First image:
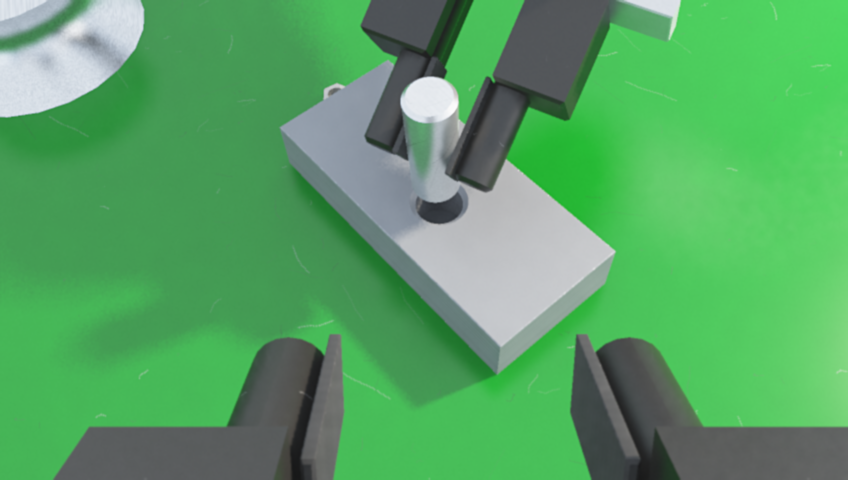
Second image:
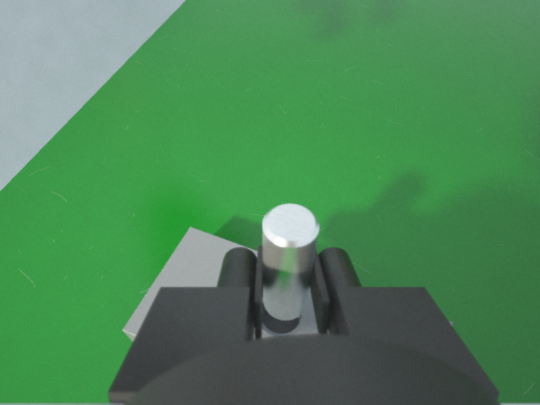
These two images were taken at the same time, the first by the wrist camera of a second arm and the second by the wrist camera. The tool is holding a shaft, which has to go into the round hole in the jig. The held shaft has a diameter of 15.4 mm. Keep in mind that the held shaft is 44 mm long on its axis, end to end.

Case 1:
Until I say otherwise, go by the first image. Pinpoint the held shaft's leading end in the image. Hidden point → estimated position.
[436, 183]

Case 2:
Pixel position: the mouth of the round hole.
[439, 201]

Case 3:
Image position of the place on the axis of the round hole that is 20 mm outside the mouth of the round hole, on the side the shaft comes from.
[438, 163]

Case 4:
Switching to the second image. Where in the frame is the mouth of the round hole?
[281, 311]

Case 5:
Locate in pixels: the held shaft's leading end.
[284, 301]

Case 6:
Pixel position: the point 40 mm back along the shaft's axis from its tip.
[290, 231]

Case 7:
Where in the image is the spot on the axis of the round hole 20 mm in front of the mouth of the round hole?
[284, 288]

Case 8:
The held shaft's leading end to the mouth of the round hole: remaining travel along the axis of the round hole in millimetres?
9.2 mm

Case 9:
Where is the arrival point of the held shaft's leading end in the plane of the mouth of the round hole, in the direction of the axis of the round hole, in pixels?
[283, 311]

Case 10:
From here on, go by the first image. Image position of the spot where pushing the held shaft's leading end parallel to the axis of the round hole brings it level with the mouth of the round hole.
[436, 200]

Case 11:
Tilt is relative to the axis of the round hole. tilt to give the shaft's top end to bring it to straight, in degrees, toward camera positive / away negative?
-5°

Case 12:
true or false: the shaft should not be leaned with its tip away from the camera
true

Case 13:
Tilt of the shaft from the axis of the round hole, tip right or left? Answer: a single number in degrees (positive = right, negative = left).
1

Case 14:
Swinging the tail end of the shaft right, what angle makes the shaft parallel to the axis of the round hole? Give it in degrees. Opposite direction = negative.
1

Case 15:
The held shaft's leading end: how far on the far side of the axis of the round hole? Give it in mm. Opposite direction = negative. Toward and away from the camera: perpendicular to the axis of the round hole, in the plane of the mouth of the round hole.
0.4
